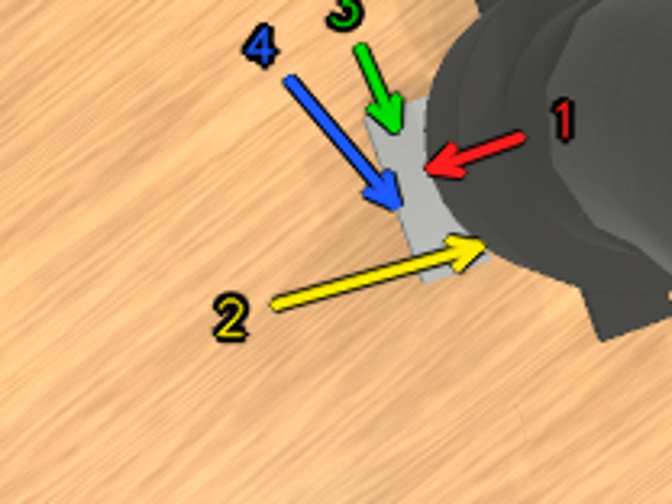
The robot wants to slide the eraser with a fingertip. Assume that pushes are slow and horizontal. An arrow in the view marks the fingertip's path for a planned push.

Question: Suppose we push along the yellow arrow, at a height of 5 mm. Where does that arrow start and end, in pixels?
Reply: From (275, 304) to (478, 246)

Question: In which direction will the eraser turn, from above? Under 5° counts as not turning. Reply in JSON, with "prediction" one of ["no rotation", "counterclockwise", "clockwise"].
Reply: {"prediction": "counterclockwise"}
